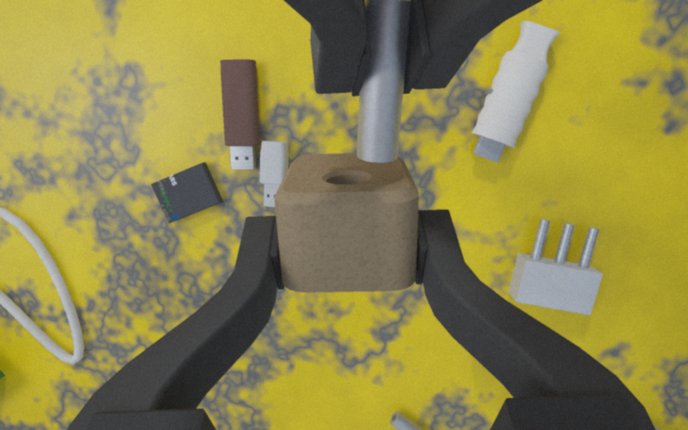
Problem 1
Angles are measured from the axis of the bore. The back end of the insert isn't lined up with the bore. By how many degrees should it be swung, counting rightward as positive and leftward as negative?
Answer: -3.3°
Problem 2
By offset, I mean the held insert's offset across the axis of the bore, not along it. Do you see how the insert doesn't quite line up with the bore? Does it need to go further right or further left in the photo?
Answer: It needs to go further left.
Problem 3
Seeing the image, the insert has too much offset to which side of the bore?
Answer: The right
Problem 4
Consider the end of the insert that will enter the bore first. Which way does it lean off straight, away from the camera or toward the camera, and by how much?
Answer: Away from the camera, 3.6°
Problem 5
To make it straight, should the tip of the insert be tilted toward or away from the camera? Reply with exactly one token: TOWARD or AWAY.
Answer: TOWARD
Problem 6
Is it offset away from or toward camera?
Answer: Toward
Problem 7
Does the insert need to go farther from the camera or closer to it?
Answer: Farther from the camera, by 4.0 mm.
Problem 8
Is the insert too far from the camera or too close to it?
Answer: Too close to the camera, by 4.0 mm.
